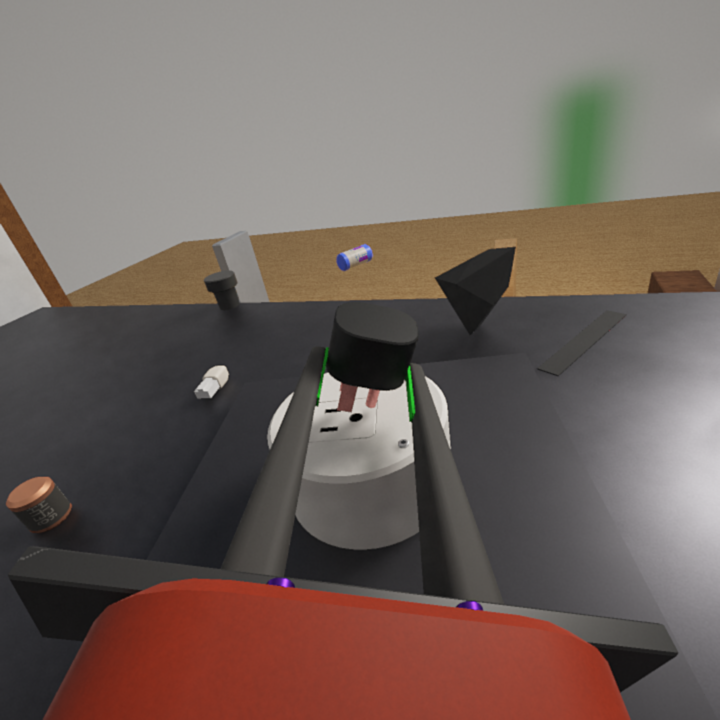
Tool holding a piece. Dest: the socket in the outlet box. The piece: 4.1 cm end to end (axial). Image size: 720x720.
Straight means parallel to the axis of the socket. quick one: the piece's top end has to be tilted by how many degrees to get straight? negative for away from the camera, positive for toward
-7.4°
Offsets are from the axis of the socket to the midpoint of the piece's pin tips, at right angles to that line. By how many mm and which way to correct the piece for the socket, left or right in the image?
7.6 mm left
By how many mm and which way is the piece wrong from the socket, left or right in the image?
7.6 mm right
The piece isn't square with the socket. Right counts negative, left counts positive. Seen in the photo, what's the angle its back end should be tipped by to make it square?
19.9°
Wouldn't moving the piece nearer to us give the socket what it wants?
Yes
